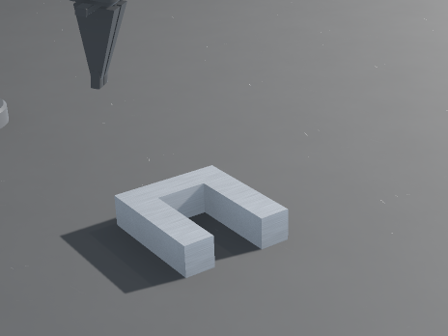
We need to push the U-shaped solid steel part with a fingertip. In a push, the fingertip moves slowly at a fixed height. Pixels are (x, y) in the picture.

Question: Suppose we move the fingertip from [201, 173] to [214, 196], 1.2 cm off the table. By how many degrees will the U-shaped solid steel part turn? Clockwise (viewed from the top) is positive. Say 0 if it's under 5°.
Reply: 18
